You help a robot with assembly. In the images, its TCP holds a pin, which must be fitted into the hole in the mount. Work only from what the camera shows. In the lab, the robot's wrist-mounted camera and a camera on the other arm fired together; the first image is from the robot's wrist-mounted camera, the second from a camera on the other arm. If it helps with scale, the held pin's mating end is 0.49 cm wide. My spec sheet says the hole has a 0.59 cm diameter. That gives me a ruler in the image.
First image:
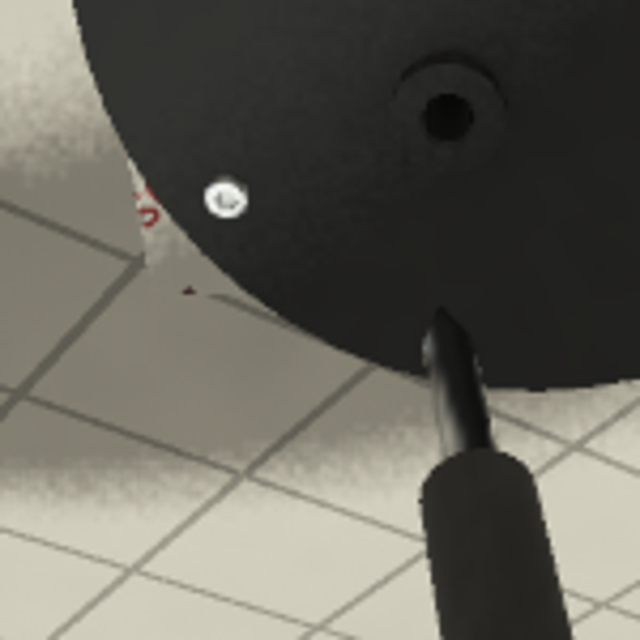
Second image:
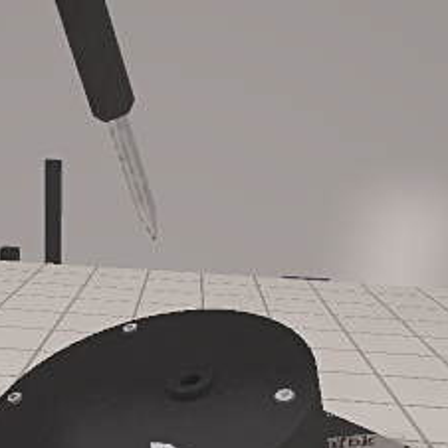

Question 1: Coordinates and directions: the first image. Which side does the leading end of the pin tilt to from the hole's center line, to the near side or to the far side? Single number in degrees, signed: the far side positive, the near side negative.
-1
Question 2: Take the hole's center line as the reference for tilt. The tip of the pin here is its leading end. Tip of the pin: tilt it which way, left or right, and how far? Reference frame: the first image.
6° to the right
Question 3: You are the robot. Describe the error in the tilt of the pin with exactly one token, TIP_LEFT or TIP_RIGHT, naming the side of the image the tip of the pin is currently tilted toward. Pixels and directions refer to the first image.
TIP_LEFT
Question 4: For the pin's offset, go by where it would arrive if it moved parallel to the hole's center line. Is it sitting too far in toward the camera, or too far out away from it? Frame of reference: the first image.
Too far out away from it
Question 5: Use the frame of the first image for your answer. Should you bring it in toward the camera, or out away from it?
In toward the camera
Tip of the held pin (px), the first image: (440, 309)
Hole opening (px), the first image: (448, 119)
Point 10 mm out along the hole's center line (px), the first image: (447, 157)
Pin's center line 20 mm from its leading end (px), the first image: (463, 422)
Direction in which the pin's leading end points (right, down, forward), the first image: [-0.17, -0.66, 0.73]
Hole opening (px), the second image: (189, 379)
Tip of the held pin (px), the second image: (155, 240)
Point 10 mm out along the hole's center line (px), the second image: (181, 349)
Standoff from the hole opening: 42.1 mm
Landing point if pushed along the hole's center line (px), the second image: (193, 378)
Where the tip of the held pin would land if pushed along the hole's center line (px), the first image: (443, 128)
